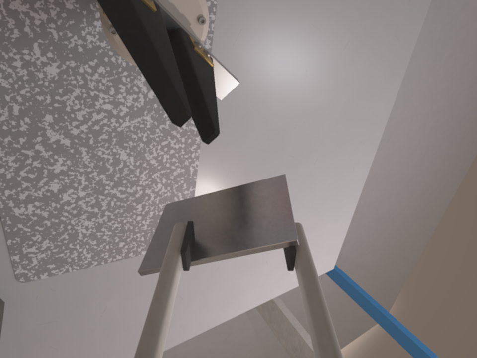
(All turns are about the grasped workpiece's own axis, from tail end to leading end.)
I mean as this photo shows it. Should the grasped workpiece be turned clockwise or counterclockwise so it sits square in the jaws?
clockwise
